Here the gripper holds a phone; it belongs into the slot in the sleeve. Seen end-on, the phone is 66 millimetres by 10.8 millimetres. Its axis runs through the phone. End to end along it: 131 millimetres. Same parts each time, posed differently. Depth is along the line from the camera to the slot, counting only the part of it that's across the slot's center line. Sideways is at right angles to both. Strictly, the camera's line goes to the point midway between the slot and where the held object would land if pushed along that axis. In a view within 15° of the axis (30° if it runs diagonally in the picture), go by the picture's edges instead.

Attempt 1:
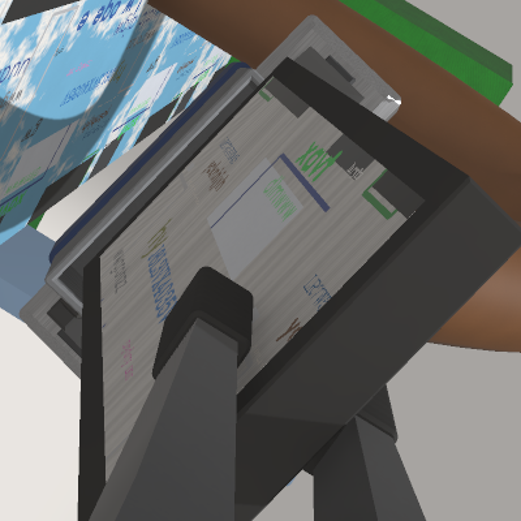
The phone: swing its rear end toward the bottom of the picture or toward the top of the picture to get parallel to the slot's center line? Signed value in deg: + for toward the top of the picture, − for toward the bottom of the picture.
6
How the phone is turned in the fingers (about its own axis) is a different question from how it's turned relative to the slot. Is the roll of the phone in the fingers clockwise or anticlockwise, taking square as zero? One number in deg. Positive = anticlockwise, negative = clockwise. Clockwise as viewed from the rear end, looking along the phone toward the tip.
-11
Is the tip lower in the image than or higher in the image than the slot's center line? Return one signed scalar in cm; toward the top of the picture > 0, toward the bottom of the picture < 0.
0.61
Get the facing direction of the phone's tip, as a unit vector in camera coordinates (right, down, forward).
[-0.15, -0.20, 0.97]

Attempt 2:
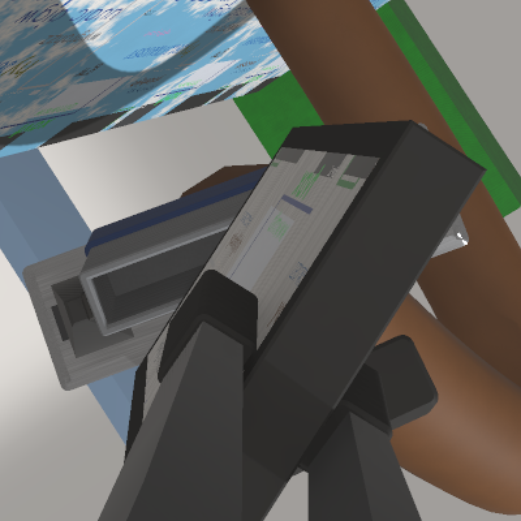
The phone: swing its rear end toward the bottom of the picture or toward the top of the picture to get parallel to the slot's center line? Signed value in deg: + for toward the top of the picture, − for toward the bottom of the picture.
-6
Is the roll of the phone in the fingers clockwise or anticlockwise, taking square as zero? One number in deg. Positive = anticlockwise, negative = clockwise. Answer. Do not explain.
0
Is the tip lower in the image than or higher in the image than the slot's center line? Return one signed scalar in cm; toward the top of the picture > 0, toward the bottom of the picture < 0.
-0.02
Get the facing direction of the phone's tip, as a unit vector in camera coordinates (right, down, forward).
[-0.09, -0.03, 1.00]

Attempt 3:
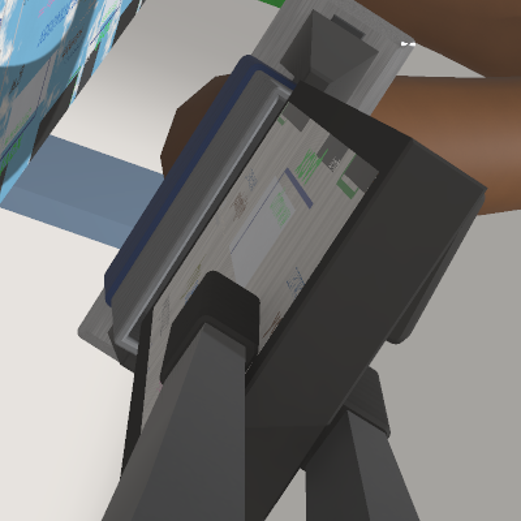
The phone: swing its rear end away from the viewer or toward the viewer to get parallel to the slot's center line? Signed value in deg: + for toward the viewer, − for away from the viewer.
-7
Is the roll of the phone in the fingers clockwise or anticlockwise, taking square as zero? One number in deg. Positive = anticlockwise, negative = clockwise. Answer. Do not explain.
0
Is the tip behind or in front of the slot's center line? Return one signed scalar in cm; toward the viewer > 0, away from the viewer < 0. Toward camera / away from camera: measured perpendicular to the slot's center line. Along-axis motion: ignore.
0.40
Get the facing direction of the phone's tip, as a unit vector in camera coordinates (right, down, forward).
[-0.08, -0.13, 0.99]

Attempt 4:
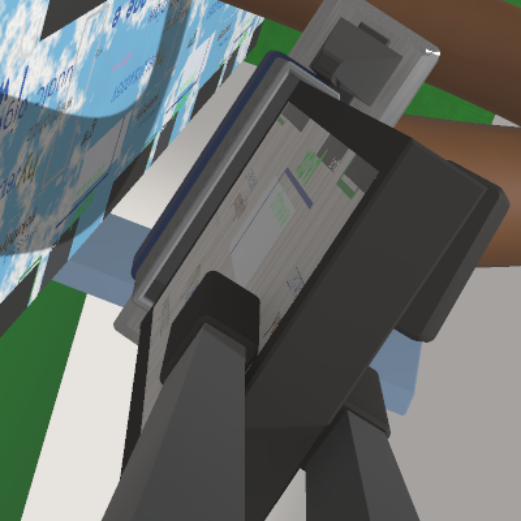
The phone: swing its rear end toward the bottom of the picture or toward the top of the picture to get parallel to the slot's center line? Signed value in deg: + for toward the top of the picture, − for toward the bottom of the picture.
0
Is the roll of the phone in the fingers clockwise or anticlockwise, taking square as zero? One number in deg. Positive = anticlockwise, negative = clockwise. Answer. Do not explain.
0
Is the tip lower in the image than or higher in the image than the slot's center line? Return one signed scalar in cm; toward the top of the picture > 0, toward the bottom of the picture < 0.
0.00
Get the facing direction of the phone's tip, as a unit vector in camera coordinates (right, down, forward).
[-0.08, -0.13, 0.99]

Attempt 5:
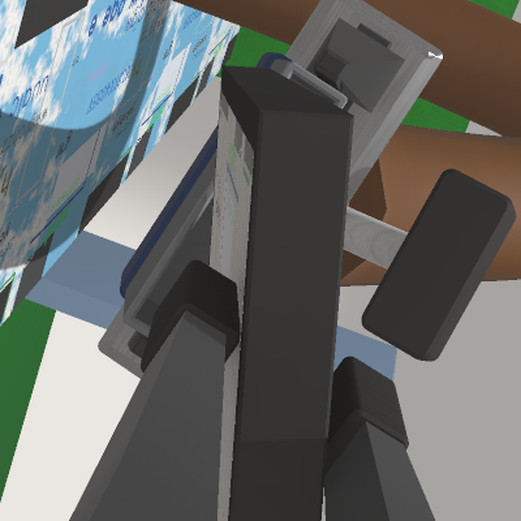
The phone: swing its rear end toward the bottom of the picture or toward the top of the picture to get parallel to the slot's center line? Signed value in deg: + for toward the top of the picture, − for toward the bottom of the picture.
1
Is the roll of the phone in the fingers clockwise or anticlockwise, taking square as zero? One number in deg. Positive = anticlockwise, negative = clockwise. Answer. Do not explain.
29
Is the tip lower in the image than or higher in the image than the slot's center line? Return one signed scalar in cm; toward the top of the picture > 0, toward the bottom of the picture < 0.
-0.01
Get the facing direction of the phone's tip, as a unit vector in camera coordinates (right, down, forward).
[-0.08, -0.13, 0.99]

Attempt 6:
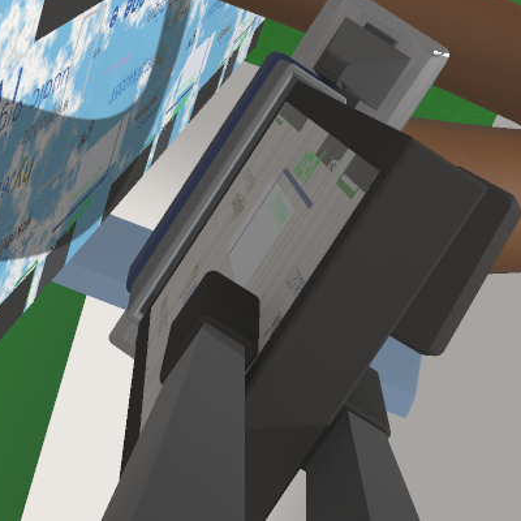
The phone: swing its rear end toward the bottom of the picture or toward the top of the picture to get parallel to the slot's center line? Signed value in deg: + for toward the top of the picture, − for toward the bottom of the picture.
0
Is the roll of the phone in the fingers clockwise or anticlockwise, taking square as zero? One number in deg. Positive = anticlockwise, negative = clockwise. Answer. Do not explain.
0
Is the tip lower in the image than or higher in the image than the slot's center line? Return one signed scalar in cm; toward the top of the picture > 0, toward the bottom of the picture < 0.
0.00
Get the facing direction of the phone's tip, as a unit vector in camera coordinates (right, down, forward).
[-0.08, -0.13, 0.99]

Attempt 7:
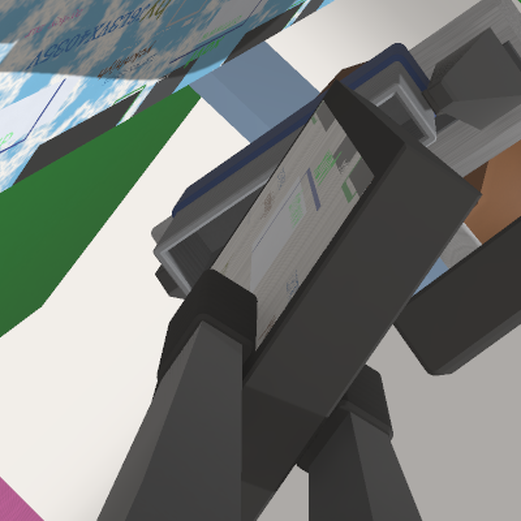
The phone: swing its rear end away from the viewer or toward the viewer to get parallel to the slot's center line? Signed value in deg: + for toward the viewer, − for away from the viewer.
-9
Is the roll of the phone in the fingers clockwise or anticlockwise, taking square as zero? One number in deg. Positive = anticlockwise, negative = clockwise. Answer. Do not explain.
0
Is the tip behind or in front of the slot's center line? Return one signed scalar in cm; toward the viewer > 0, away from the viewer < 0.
-0.27
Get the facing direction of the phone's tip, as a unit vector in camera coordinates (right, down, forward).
[-0.01, -0.13, 0.99]

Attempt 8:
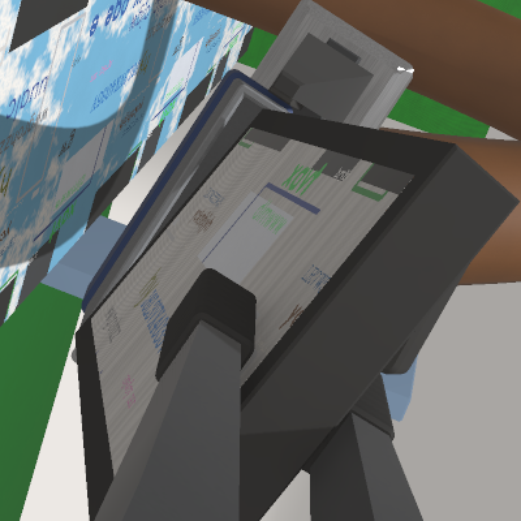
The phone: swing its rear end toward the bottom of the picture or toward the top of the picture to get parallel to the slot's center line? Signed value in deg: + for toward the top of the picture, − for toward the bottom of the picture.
-2
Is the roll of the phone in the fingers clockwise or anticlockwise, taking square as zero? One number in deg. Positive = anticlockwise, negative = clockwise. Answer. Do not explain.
-7
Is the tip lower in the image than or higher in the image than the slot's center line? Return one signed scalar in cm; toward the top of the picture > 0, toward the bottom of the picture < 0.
0.02
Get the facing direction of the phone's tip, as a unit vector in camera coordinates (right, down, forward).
[-0.18, -0.08, 0.98]
